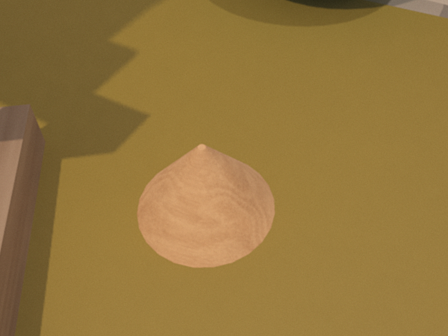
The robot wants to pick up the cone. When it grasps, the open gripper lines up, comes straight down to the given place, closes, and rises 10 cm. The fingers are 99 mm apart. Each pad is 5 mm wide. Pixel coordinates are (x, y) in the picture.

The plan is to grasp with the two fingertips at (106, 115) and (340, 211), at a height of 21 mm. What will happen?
It slips out of the fingers as they lift.
